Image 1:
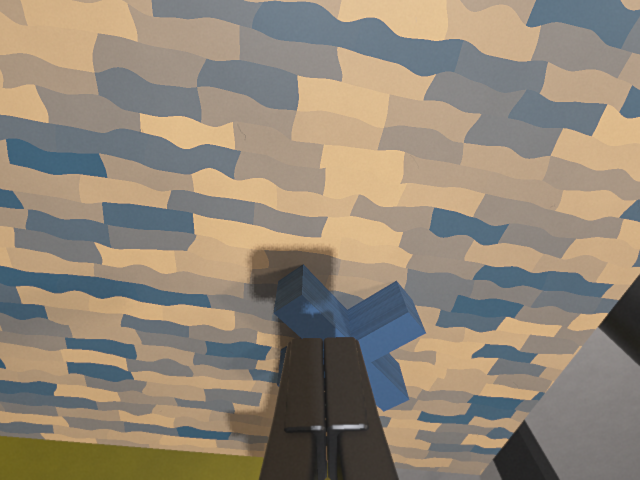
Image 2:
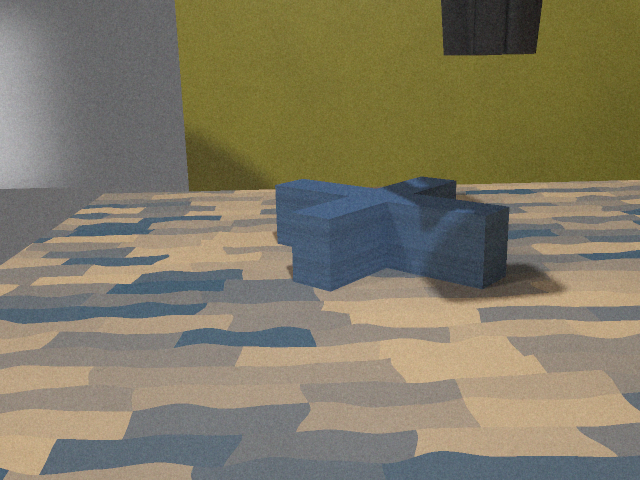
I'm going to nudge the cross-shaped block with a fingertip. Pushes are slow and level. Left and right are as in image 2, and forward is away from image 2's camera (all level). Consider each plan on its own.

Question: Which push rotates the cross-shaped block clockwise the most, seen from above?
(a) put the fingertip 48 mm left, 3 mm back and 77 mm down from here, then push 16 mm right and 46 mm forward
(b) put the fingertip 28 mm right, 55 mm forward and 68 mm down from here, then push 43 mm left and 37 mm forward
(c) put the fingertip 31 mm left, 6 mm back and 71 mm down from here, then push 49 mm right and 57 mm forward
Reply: (a)
